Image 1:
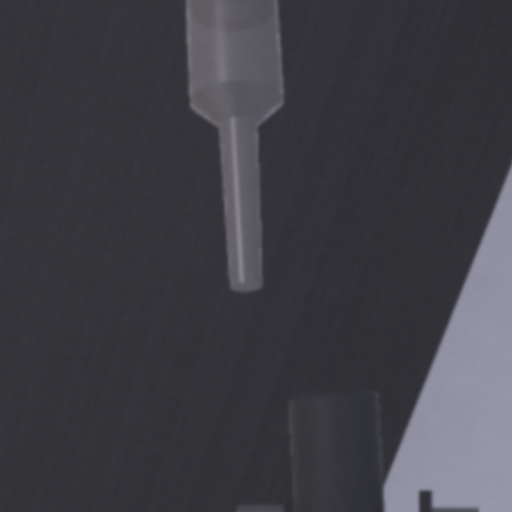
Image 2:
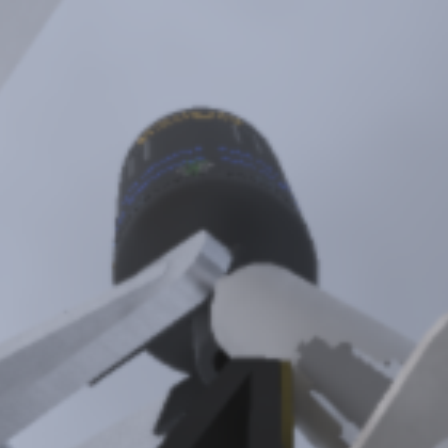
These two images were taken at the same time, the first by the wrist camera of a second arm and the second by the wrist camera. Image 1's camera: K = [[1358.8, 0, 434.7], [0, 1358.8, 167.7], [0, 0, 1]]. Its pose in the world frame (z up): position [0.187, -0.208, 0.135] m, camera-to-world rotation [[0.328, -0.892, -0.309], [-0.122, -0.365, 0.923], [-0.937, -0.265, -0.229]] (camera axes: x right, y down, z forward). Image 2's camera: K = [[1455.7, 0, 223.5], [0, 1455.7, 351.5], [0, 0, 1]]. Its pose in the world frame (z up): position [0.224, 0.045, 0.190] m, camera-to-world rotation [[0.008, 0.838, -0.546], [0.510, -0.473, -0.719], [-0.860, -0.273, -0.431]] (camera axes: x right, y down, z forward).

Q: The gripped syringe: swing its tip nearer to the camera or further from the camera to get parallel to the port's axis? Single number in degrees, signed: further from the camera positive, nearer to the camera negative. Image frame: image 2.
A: -8
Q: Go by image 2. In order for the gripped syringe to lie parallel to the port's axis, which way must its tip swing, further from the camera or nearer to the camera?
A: nearer
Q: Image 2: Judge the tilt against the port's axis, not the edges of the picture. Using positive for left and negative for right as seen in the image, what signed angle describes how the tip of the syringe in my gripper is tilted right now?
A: 7°
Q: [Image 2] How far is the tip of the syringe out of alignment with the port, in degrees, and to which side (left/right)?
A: 7 degrees, left
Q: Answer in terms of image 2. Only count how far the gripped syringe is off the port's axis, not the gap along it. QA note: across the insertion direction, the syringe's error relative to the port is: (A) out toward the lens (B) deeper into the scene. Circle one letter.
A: A
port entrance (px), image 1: (333, 393)
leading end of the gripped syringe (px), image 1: (246, 286)
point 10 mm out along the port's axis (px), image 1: (328, 293)
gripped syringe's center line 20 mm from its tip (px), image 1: (237, 118)
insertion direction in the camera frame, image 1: [0.07, 0.98, -0.20]
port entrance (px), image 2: (230, 361)
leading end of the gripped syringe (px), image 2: (229, 289)
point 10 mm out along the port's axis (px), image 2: (234, 388)
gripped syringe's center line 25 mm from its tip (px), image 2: (266, 318)
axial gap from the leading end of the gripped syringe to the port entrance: 12 mm
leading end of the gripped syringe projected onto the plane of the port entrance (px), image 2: (223, 261)
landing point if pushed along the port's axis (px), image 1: (250, 403)
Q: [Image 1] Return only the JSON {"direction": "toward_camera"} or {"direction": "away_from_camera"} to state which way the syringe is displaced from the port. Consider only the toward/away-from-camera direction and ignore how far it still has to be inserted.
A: {"direction": "away_from_camera"}
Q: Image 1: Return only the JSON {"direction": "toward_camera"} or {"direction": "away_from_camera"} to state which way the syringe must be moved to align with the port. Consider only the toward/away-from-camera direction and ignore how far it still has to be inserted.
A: {"direction": "toward_camera"}
